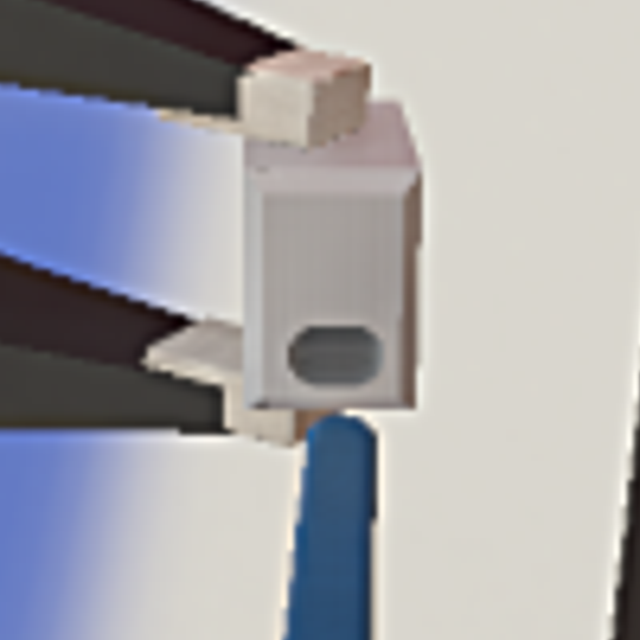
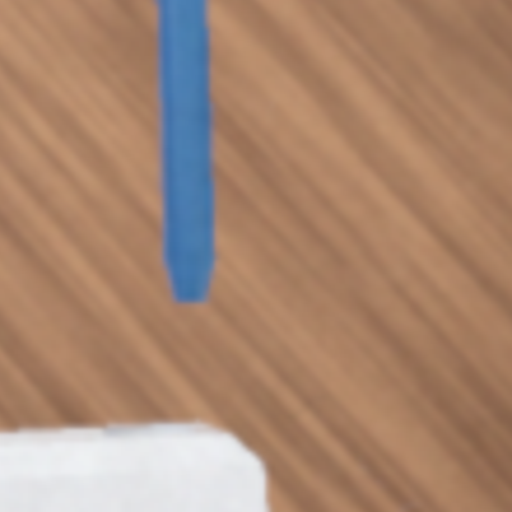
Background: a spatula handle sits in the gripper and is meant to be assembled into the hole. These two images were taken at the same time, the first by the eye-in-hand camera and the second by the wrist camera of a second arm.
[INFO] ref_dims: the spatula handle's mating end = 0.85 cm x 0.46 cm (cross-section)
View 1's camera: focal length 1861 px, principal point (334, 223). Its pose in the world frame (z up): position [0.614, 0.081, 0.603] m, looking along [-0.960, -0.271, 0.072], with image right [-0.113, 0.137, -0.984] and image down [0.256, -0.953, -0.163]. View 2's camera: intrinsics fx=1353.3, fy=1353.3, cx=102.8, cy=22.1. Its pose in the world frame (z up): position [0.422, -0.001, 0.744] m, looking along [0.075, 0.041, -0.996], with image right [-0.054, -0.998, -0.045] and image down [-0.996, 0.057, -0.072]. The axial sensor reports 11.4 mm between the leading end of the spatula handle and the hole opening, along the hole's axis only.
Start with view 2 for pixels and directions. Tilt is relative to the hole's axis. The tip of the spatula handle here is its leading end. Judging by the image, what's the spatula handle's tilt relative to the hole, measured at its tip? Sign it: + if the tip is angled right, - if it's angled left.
-2°
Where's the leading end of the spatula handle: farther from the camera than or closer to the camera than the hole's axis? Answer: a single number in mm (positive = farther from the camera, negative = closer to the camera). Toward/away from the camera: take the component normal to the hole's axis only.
0.9
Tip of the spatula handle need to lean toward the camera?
Yes
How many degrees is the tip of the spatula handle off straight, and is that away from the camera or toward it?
4°, away from the camera
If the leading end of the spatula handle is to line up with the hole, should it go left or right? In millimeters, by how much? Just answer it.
left, 4.5 mm
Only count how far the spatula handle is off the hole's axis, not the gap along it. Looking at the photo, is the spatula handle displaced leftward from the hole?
No
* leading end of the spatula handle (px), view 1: (342, 424)
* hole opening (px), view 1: (336, 356)
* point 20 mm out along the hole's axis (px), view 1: (343, 416)
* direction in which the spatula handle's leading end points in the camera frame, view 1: [0.03, -0.30, 0.95]
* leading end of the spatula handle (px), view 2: (190, 302)
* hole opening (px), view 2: (149, 430)
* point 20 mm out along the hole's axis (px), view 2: (137, 212)
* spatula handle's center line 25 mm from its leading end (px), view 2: (182, 40)
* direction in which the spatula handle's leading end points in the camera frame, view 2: [0.02, 0.99, -0.16]
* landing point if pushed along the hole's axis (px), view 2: (197, 427)
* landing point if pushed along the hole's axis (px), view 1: (338, 390)
